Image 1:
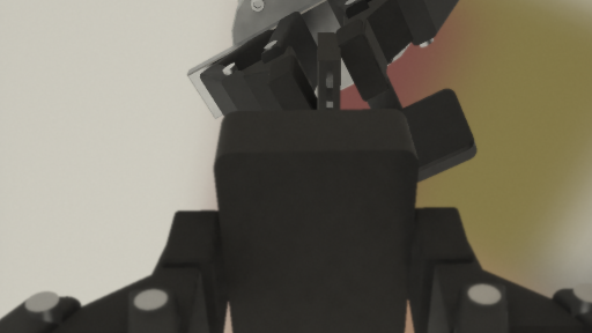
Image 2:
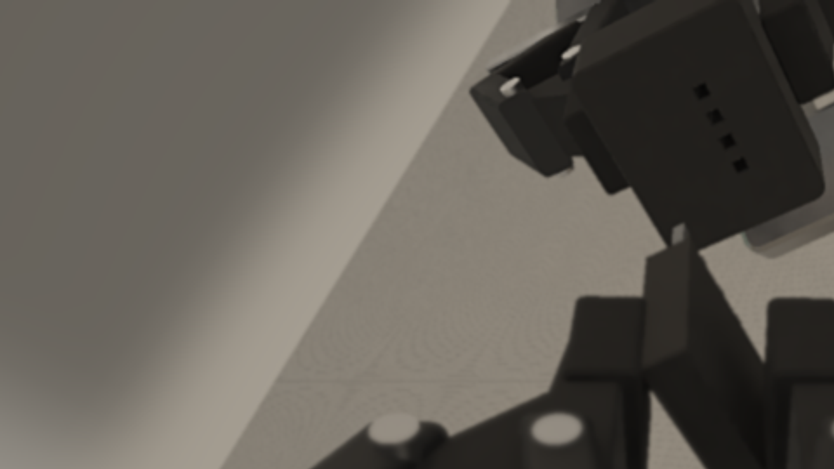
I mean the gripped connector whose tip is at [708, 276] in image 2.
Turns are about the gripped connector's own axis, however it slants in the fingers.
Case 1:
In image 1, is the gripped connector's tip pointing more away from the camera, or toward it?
Toward
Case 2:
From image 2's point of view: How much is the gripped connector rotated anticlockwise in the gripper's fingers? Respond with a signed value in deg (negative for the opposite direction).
28
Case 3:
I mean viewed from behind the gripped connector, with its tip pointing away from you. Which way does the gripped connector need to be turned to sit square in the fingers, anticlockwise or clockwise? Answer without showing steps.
Clockwise
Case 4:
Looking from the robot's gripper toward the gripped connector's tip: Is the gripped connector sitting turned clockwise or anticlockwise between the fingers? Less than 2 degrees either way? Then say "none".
Anticlockwise
